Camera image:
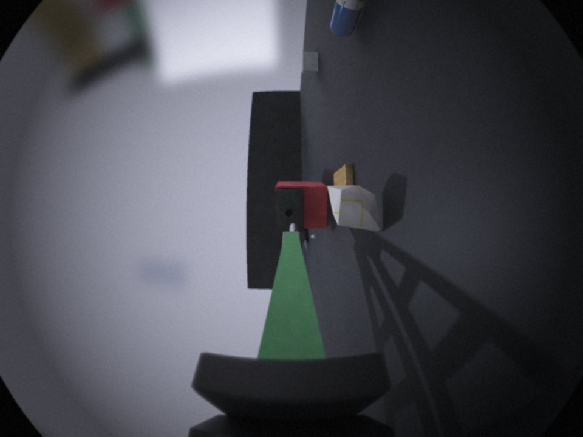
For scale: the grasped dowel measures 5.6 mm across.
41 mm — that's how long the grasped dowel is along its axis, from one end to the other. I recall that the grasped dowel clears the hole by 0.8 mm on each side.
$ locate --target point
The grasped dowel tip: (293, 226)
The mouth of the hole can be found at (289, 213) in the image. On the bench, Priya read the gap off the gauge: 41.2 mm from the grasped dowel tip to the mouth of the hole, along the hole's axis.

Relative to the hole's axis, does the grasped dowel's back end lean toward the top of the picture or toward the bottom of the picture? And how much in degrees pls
Unclear from this view: probably between 5° up and 32° down. I'd look again from closer, or from another side.
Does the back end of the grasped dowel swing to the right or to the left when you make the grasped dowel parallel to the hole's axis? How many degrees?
Unclear from this view: probably between 28° left and 7° right. I'd look again from closer, or from another side.
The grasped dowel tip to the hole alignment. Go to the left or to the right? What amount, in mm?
Left, 3.3 mm
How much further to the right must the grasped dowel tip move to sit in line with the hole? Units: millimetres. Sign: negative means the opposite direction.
-3.3
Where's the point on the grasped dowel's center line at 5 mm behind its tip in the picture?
(293, 229)
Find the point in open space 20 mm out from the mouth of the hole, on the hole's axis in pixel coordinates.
(289, 218)
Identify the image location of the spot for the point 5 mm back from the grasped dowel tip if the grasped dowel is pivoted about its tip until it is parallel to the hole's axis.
(293, 228)
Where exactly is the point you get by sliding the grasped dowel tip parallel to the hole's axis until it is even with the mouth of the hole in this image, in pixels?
(292, 213)
